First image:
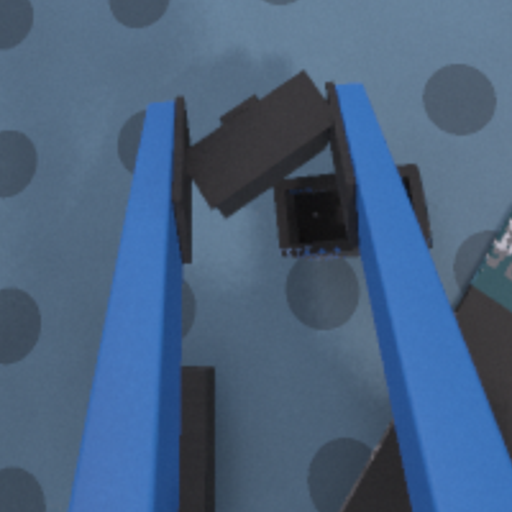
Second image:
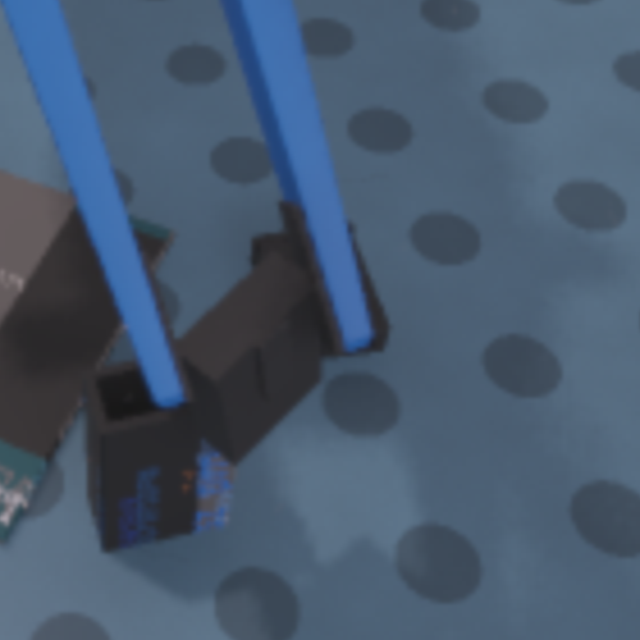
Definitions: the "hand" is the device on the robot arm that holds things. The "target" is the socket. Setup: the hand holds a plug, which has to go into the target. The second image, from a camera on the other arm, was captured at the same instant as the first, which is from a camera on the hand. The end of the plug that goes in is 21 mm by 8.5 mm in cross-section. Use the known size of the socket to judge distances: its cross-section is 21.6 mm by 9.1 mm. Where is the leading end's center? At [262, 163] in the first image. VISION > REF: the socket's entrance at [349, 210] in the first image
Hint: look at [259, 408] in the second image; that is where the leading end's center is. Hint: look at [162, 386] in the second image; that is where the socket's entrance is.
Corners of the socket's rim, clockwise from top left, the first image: [284, 189], [408, 175], [417, 231], [289, 244]
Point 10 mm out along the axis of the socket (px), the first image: [343, 206]
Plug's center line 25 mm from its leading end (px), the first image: [259, 141]
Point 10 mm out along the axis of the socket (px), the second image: [163, 353]
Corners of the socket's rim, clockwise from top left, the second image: [94, 377], [215, 351], [232, 395], [107, 422]
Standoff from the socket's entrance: 1.9 mm
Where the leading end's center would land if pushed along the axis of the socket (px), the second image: [258, 415]
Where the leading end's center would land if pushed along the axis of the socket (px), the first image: [264, 164]

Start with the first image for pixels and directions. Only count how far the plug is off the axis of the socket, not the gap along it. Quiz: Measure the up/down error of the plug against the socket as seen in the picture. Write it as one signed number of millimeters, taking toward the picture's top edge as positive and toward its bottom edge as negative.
+7.9 mm

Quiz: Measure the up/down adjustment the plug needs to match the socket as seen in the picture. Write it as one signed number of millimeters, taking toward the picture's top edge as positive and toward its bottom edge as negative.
-7.9 mm

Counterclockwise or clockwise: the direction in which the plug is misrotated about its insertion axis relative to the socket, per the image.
counterclockwise

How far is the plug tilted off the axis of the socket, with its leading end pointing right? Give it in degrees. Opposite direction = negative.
-9

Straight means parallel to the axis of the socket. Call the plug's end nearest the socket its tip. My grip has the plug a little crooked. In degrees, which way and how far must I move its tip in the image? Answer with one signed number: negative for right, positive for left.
-9°

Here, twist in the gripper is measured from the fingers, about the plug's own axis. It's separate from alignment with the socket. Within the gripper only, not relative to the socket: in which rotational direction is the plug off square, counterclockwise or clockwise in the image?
Counterclockwise

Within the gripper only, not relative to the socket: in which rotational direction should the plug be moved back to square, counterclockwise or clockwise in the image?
Clockwise

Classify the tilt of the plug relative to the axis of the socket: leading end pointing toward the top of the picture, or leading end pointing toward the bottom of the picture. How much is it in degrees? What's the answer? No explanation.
Down, 1°

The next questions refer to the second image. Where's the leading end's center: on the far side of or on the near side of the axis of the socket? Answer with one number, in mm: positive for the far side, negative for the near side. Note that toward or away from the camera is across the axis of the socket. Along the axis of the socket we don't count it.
-3.2

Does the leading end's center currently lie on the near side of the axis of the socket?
Yes

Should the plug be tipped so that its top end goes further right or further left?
right

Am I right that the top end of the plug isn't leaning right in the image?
Yes
